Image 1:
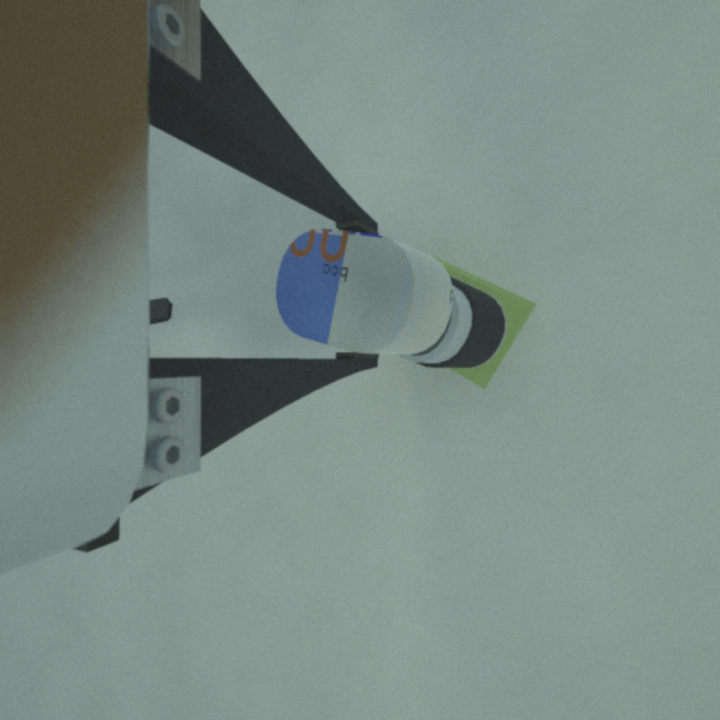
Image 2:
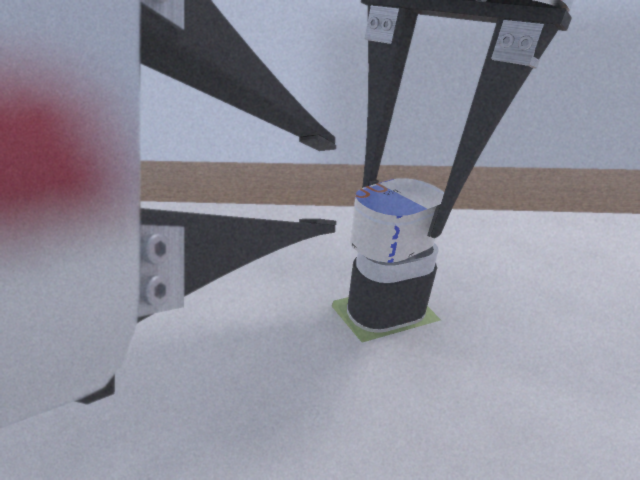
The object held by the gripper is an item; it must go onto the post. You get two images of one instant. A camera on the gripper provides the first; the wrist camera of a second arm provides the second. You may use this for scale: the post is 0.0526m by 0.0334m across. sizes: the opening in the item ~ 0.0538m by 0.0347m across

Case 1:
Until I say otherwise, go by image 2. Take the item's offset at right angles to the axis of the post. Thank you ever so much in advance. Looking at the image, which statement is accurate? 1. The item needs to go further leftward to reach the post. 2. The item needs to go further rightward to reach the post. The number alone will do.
2
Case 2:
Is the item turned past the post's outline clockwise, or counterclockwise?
counterclockwise
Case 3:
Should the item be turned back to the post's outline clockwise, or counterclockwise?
clockwise
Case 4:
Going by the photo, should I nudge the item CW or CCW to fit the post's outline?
Nudge it 14.9° CW.
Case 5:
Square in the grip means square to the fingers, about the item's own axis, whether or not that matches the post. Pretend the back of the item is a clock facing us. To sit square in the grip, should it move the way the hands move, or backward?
It should move backward, 13.7°.
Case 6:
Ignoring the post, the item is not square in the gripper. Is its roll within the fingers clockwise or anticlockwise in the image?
Clockwise
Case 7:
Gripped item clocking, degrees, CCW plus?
-13.7°
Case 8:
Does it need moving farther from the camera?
Yes.
